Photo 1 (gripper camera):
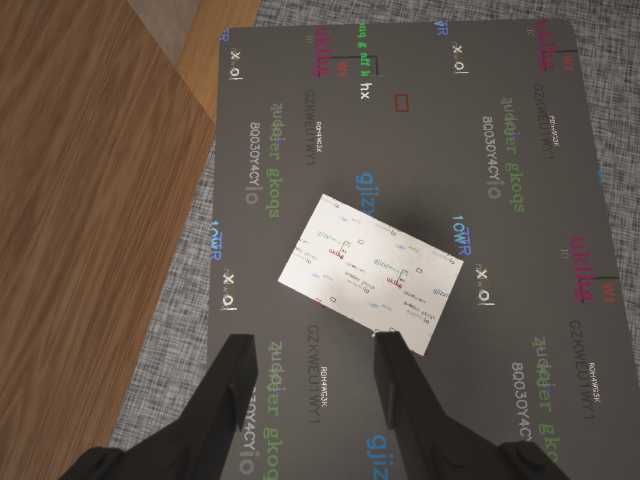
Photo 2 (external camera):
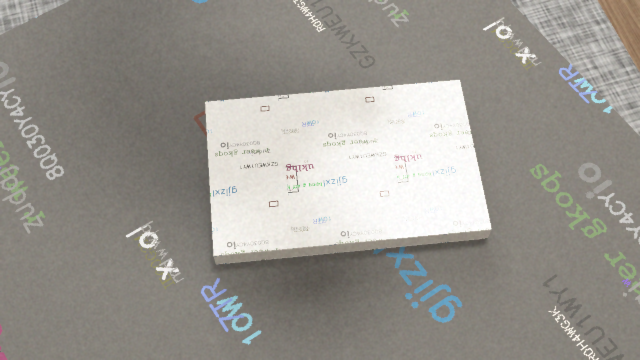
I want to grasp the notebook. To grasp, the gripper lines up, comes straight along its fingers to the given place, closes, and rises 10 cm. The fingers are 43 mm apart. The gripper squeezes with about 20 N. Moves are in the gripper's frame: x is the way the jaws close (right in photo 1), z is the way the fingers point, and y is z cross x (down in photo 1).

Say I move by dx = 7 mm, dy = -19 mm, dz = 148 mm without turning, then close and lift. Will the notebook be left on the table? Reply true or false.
true
